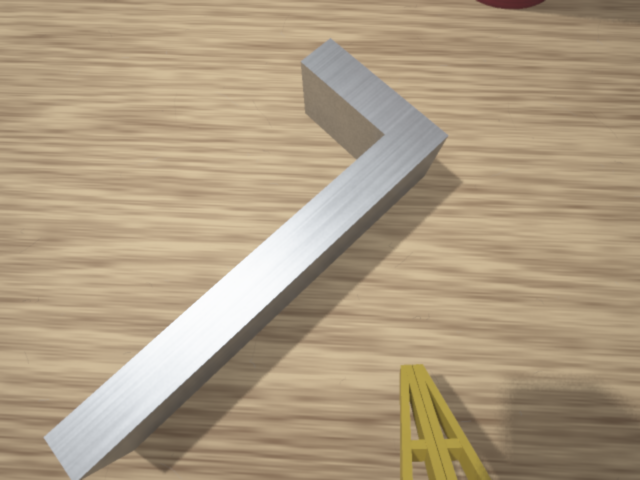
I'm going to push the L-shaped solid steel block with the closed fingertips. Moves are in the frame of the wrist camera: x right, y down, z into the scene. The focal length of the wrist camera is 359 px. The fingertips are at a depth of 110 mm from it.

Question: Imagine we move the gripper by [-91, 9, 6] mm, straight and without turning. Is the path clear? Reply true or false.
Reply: false

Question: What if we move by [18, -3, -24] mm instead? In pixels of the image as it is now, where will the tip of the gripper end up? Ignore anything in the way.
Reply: [511, 394]

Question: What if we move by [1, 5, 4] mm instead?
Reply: [412, 379]
